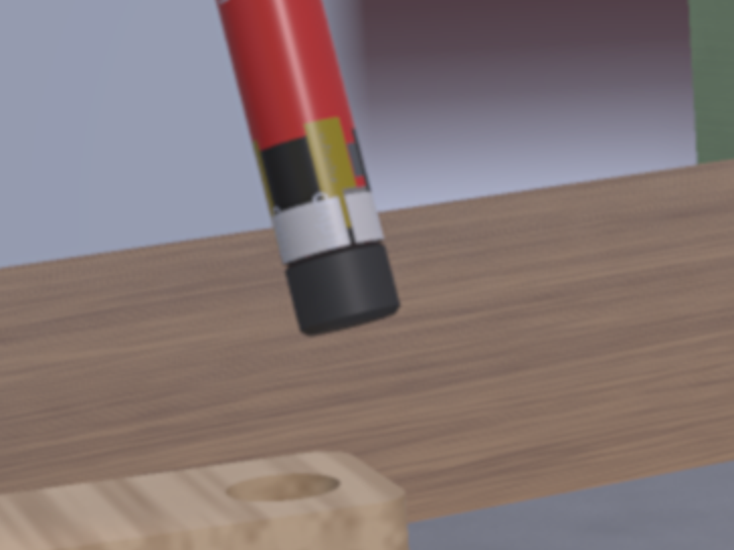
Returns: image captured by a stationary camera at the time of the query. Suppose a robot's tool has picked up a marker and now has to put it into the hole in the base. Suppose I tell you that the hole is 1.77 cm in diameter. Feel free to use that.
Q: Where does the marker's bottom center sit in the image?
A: [351, 325]
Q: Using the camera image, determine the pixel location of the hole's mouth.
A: [283, 487]
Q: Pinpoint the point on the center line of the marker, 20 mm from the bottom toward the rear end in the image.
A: [318, 196]
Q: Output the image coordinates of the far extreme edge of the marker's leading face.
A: [353, 327]
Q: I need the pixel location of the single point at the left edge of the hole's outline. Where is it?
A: [225, 491]
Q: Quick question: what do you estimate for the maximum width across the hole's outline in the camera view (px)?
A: 115
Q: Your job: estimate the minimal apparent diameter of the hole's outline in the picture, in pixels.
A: 27
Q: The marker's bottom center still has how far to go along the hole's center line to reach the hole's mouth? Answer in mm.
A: 26.3 mm
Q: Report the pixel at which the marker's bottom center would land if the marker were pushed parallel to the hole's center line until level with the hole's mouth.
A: [363, 496]
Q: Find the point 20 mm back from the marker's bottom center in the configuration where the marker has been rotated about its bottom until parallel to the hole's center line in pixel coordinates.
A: [343, 192]
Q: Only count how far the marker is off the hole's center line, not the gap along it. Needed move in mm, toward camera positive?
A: -10.1 mm
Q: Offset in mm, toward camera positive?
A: 10.1 mm
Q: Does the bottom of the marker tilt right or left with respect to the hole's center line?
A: right
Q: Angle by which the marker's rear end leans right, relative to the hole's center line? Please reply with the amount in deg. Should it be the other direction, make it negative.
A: -10
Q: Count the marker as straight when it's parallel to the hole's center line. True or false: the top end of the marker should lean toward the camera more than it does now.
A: True
